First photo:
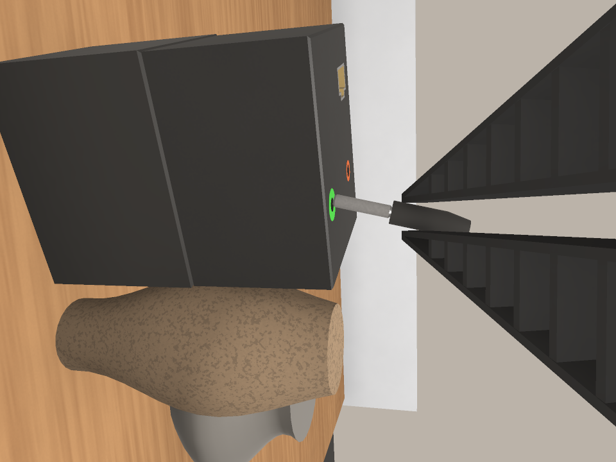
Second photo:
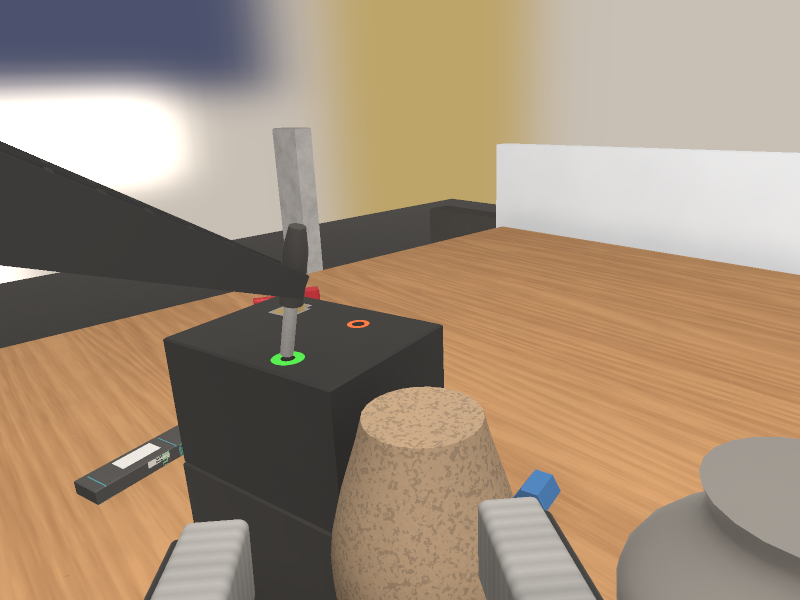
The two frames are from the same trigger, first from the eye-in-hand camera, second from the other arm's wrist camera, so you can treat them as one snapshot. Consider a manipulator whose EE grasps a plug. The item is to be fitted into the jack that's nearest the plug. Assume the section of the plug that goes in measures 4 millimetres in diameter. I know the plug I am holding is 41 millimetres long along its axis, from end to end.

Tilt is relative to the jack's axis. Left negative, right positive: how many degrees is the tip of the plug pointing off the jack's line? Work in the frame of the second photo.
-9°
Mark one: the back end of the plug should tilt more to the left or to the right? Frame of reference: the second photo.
left
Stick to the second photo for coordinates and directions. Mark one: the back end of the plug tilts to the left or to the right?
right
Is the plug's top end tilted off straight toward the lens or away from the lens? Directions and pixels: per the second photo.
Toward the lens, 10 degrees.
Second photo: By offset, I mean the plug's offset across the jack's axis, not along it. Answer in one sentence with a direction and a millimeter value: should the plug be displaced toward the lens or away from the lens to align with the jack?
It should be displaced 1.4 mm toward the lens.
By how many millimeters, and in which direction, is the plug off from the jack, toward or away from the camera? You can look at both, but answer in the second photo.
1.4 mm away from the camera
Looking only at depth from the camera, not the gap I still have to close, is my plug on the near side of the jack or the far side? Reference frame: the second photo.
It's on the far side.
